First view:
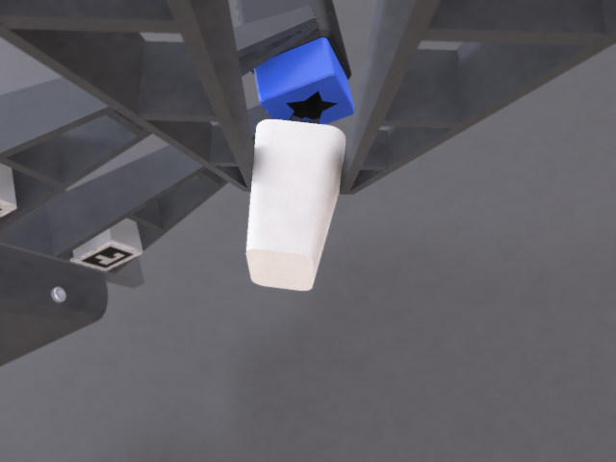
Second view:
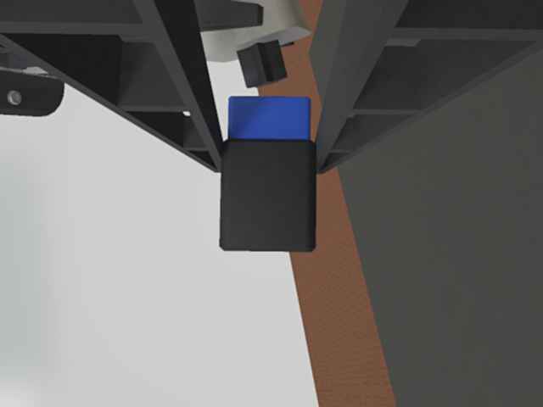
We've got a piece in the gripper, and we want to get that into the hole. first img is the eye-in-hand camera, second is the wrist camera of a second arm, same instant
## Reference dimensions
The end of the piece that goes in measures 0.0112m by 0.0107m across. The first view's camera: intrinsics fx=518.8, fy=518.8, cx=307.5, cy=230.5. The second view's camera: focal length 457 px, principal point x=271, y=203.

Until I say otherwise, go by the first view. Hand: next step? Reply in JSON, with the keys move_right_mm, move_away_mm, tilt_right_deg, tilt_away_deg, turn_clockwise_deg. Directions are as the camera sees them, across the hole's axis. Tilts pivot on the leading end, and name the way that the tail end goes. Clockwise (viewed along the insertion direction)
{"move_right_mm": 2.0, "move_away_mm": 0.2, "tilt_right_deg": 17, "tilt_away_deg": 13, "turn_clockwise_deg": -21}
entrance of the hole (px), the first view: x=309, y=108
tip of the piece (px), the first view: x=306, y=129
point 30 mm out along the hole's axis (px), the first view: x=333, y=215
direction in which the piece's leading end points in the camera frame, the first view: [0.14, -0.86, 0.50]
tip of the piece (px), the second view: x=267, y=83
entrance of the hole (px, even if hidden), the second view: x=269, y=107
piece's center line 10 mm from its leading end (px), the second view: x=257, y=45
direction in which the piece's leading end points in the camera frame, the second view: [0.26, 0.95, 0.17]
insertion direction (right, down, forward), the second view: [-0.01, 1.00, -0.08]
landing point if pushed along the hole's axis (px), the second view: x=267, y=105
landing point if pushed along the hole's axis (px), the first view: x=302, y=109
